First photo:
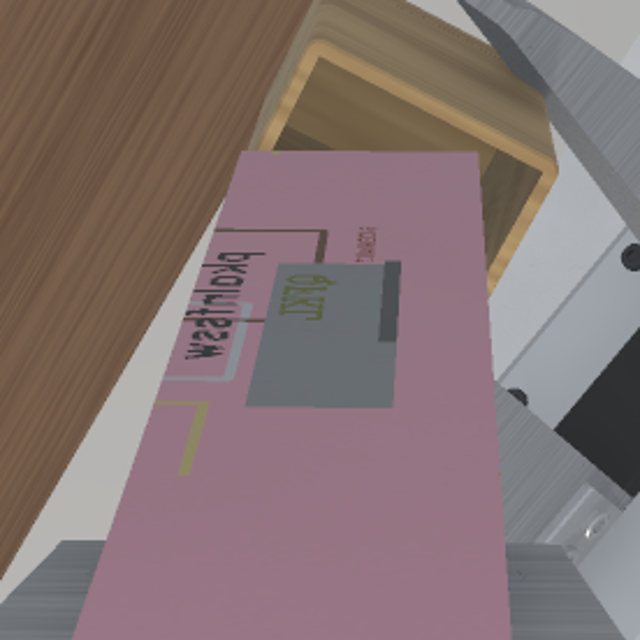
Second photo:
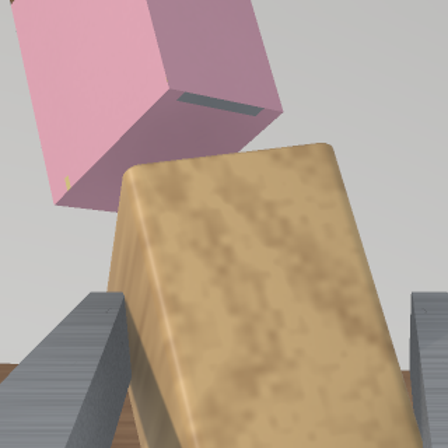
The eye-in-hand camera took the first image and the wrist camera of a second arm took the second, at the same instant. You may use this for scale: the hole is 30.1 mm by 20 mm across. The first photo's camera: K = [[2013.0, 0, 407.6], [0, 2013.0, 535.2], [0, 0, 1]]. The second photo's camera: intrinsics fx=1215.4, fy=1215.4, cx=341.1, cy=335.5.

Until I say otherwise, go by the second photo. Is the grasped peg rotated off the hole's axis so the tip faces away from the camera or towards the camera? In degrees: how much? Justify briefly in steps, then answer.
Tip at (166, 159)
20 mm back along its center line: (132, 26)
If it were straight, that would be at (132, 26)
The difference has a component of 0.0 px away from the camera
At about 4.58 px/mm, that's 0.0 / 4.58 = 0.0 mm
Its back end leans asin(0.0 / 20) = 0° that way
=> 0°
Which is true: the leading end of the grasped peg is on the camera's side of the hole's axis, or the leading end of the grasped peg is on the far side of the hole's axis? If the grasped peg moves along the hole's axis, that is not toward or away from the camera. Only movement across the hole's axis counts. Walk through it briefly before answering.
The second photo: tip at (166, 159), hole at (211, 224)
The first photo: tip at (360, 223), hole at (394, 187)
Let g be the gap along the axis, d the offset away from the second photo's camera, and s the offset to the right in the second photo
s ≈ -3.3 mm
In the second photo it looks 9.1 mm out along the axis: 0.9 g - 0.43 d - 0.01 s = 9.1
In the first photo it looks -3.6 mm across the axis (right is positive): -0.8 d + 0.6 s = -3.6
Solving: g = 11.0 mm, d = 2.0 mm
=> Far side
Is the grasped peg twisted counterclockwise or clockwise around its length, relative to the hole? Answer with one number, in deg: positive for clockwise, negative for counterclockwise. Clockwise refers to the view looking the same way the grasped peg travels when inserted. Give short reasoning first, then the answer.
Across its tip, its midline runs from (108, 150) to (220, 168)
Matched to the hole, that would run from (98, 167) to (232, 151)
So it's rolled about 27° counterclockwise
=> -27
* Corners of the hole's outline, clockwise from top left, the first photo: (319, 55), (543, 172), (465, 312), (246, 202)
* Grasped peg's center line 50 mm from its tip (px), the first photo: (341, 376)
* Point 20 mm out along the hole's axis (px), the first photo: (390, 236)
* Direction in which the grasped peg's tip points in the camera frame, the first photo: [0.01, -0.43, 0.90]
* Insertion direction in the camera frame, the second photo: [0.26, 0.91, -0.32]
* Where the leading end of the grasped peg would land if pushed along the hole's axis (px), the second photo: (186, 237)
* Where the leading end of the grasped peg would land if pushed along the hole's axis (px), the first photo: (363, 196)
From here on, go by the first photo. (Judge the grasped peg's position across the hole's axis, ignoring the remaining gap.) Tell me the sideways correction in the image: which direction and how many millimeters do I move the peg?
Right, 3.6 mm
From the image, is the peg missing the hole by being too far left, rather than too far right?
Yes
